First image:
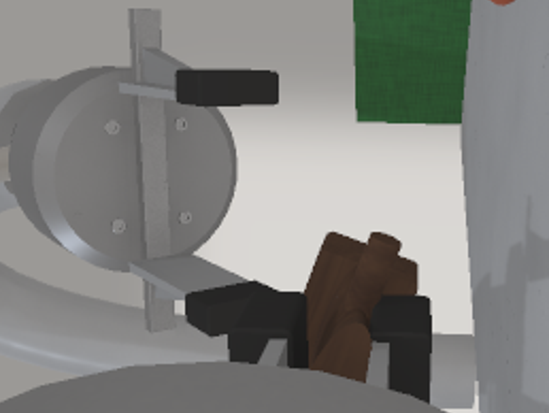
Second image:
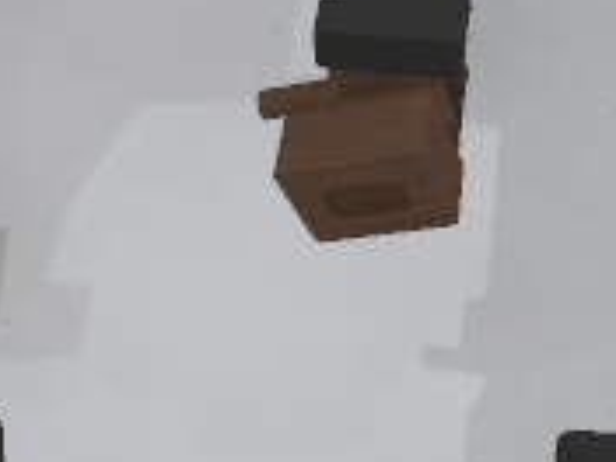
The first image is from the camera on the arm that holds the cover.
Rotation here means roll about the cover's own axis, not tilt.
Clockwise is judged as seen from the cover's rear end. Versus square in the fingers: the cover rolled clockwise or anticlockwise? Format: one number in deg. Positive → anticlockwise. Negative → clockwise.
-19
